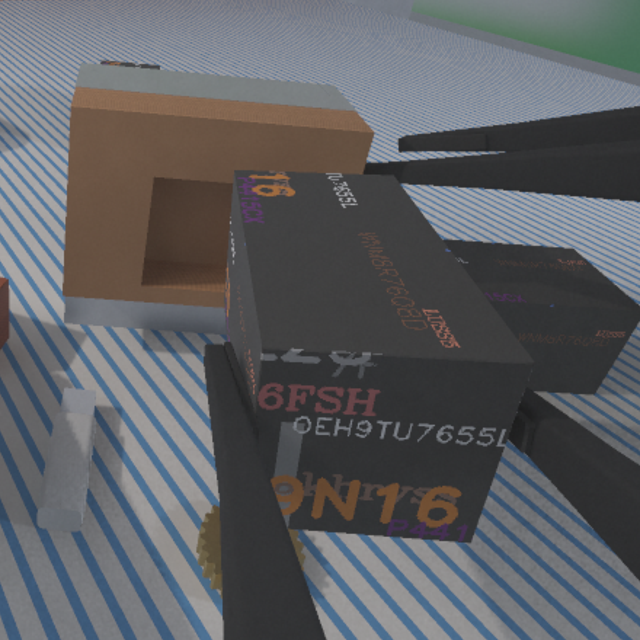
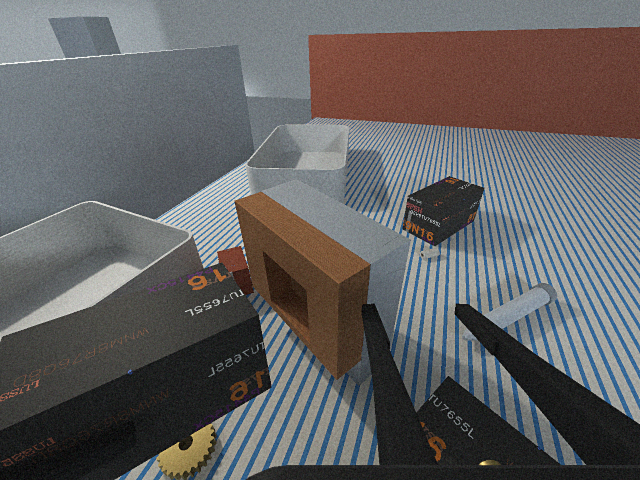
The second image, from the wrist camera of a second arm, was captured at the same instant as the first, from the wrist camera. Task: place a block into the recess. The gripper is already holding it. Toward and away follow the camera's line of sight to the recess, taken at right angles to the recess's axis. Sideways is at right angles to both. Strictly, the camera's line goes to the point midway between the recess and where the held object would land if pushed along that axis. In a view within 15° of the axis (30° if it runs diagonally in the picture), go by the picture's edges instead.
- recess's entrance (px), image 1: (210, 239)
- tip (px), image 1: (303, 241)
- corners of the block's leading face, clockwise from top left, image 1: (234, 169), (393, 175), (367, 306), (224, 299)
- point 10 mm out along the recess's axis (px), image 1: (213, 253)
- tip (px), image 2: (246, 322)
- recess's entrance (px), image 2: (285, 296)
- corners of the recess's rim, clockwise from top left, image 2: (262, 249), (306, 290), (310, 343), (271, 301)
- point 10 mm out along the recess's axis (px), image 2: (273, 303)
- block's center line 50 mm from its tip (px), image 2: (135, 372)
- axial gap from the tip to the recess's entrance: 36.5 mm
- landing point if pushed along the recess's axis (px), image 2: (304, 288)
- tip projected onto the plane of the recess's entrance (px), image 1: (280, 188)

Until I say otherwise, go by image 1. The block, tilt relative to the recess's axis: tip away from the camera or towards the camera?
away

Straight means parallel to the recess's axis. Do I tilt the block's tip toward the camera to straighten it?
Yes.

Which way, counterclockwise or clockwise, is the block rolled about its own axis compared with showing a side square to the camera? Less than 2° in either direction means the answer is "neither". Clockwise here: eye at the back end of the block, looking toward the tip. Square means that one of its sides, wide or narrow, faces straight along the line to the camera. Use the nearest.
clockwise

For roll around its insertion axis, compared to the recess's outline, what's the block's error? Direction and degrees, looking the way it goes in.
Counterclockwise 5°

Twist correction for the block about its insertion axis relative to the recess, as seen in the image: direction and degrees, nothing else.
clockwise 5°

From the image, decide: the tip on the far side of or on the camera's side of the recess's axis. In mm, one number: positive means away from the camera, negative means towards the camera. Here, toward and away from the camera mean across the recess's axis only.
-12.4

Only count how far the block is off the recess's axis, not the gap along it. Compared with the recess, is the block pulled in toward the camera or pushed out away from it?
Pulled in

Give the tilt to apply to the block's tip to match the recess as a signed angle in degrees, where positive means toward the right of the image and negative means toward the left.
-3°

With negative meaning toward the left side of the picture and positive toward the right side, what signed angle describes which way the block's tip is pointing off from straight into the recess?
+3°
